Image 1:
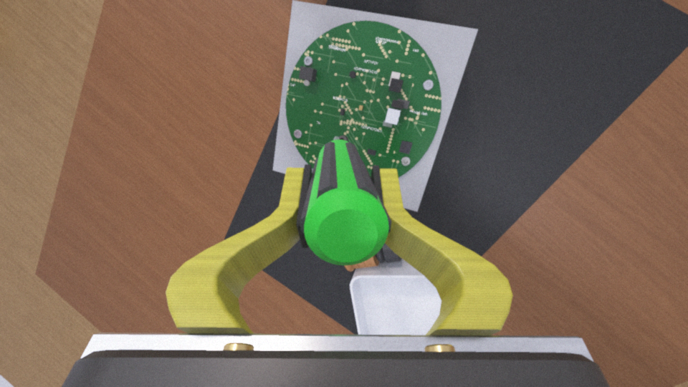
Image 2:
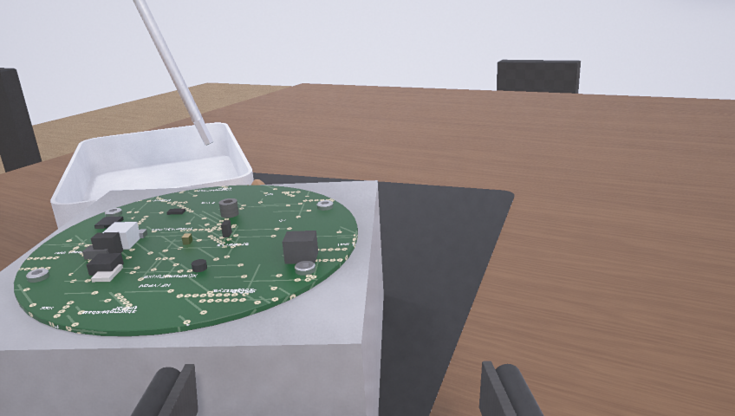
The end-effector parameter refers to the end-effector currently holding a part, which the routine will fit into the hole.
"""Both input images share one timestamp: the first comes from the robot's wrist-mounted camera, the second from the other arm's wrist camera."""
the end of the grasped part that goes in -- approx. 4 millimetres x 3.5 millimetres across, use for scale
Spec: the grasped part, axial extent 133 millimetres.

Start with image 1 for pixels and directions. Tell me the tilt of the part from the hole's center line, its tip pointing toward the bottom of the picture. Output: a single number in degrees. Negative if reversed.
-9
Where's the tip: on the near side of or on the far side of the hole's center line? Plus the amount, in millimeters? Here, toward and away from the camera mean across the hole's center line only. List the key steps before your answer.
Image 1: tip at [336, 138], hole at [341, 140]
Image 2: tip at [209, 143], hole at [227, 201]
Let g be the gap along the axis, d the offset away from image 1's camera, and s the offset downward in image 1
s ≈ -2.3 mm
In image 1 it looks 3.2 mm out along the axis: 0.28 g + 0.96 d + 0.02 s = 3.2
In image 2 it looks 23.4 mm out along the axis: 0.94 g + 0.07 d + 0.33 s = 23.4
Solving: g = 26.0 mm, d = -4.2 mm
Answer: 4.2 mm to the near side
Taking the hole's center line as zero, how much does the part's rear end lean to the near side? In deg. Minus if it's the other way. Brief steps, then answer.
Tip at [336, 138]
50 mm back along its center line: [338, 154]
If it were straight, that would be at [309, 147]
The difference has a component of 23.7 px to the near side
At about 1.83 px/mm, that's 23.7 / 1.83 = 13.0 mm
Its rear end leans asin(13.0 / 50) = 15° that way, so its tip points to the far side
Answer: 15
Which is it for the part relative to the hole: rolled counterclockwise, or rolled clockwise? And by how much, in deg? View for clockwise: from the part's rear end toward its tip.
Unclear from this view: somewhere between 32° clockwise and 13° counterclockwise. I'd look again from closer, or from another side.
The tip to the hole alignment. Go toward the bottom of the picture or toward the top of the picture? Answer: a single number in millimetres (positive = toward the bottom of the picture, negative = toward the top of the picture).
2.3
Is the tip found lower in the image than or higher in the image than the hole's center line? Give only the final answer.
higher
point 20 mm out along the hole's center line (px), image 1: [334, 143]
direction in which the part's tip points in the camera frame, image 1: [-0.04, -0.35, 0.93]
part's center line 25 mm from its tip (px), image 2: [179, 83]
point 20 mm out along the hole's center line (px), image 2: [220, 155]
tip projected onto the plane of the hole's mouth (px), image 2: [219, 205]
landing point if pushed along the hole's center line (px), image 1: [345, 135]
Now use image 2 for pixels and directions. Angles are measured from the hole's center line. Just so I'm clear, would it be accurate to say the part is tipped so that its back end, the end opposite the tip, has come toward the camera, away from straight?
No
